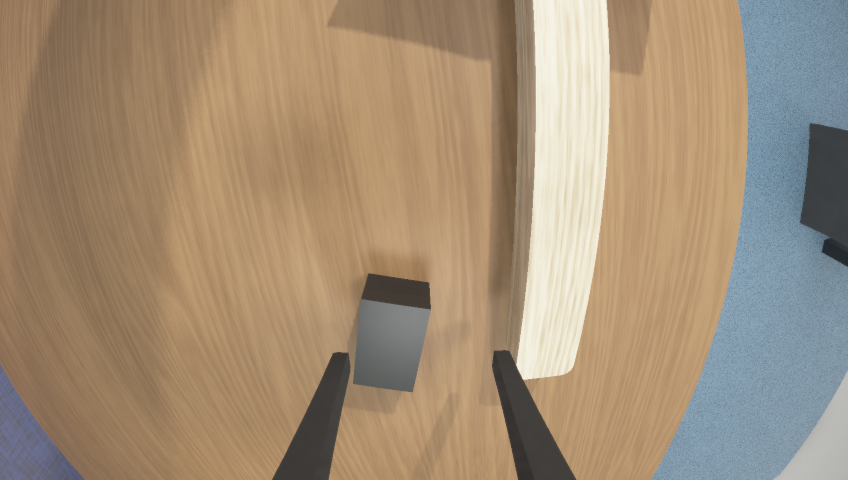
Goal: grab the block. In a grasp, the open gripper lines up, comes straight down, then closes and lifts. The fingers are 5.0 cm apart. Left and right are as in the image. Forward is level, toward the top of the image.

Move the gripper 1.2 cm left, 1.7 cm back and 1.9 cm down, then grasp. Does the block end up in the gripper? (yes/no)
yes

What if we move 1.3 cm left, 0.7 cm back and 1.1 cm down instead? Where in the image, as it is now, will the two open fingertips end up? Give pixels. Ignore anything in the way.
(324, 354) and (453, 355)

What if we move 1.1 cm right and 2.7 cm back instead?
(385, 412) and (512, 407)

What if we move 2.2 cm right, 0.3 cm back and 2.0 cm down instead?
(413, 334) and (535, 330)

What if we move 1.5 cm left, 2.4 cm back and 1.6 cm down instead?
(327, 378) and (445, 379)
